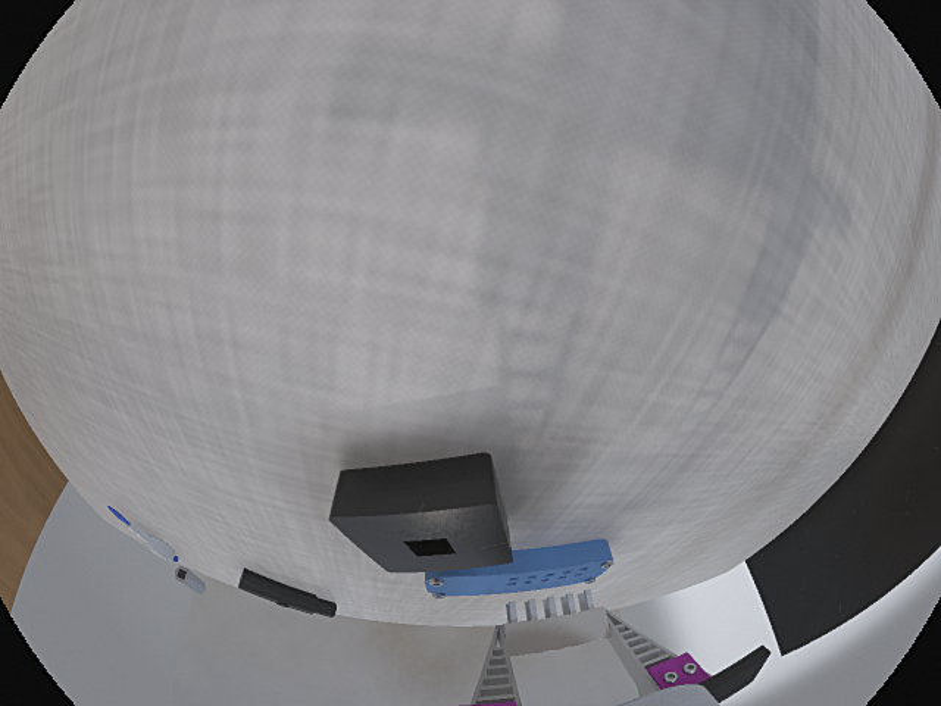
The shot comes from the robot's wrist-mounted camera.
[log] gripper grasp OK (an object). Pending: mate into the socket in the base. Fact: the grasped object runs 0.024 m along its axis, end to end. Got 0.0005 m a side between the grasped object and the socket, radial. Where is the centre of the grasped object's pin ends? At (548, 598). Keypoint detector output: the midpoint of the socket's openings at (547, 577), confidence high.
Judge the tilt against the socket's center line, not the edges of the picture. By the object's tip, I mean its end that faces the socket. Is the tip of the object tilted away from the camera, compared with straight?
No

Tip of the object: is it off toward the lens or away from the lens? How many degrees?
Toward the lens, 5.0°

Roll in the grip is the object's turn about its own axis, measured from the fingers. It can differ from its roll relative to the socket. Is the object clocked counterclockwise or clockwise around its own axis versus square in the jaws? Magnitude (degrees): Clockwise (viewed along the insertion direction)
0.0 deg

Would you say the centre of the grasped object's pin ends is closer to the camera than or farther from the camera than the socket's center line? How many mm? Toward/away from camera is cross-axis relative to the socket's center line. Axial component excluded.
Can't tell exactly from this view: somewhere between 11.0 mm closer and 0.0 mm. I'd look again from closer, or from another side.
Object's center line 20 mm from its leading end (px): (554, 641)
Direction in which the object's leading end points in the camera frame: [-0.05, -0.63, 0.78]
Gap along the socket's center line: 11.6 mm
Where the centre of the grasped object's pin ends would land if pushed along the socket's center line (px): (543, 574)
